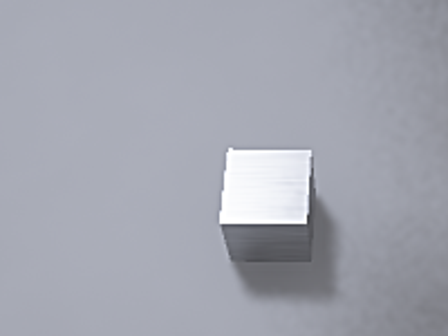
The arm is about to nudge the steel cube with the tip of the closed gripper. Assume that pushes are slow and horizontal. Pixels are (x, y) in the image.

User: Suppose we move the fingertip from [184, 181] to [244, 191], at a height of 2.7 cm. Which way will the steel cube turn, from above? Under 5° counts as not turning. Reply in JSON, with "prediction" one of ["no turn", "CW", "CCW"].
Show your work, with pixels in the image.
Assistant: In the image, it goes mostly right.
The center of mass is at [270, 206]. Projected to the push's height, it's at [267, 192].
The push's line passes through the center of mass.
Pushing right, through the center of mass, slides it with almost no turn.
Answer: {"prediction": "no turn"}
